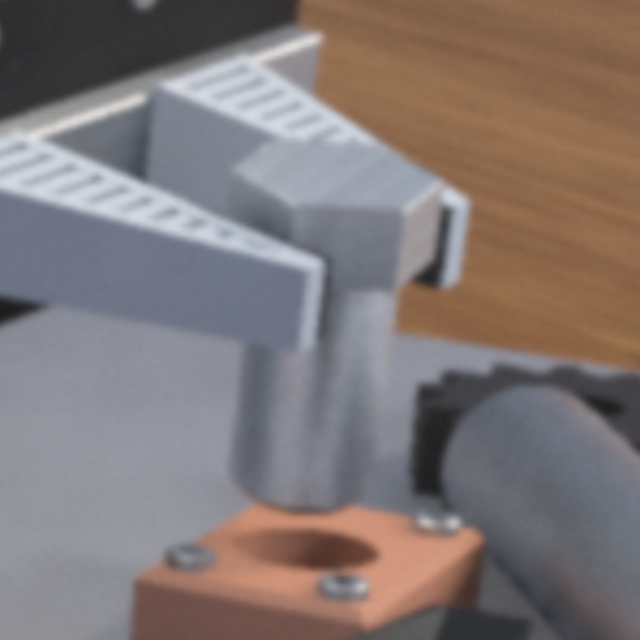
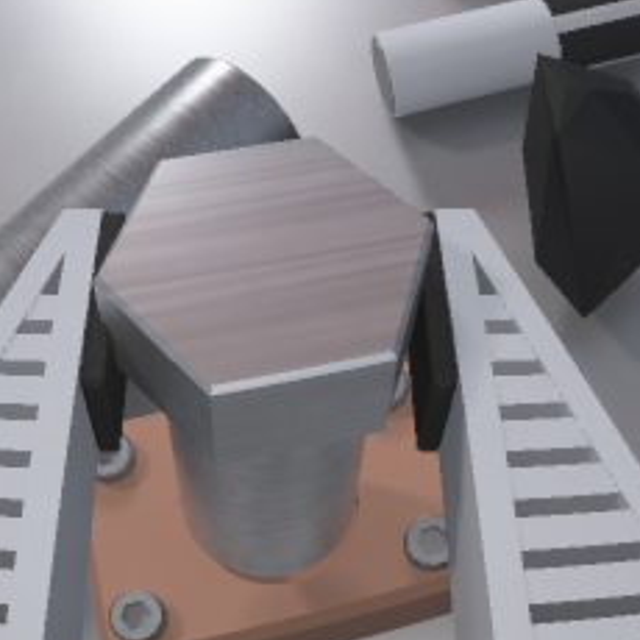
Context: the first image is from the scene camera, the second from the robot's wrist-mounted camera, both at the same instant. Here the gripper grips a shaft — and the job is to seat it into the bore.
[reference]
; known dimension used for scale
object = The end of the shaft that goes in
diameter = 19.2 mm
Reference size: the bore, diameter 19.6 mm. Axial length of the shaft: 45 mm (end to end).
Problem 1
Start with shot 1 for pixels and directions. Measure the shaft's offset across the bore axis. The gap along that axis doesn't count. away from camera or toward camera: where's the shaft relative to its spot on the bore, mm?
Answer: away from camera, 1.4 mm

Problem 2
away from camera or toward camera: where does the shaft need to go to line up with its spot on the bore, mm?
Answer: toward camera, 1.4 mm

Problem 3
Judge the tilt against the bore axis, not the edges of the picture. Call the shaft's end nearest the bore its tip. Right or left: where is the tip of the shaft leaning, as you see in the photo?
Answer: left

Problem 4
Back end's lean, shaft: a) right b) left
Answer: a

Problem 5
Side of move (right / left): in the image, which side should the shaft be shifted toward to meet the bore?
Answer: Right

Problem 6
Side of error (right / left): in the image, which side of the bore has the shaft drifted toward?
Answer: Left

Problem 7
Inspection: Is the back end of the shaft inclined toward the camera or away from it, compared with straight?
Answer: The back end is inclined 10° toward the camera.

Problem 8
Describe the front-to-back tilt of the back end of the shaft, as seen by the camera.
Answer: Leaning toward the camera
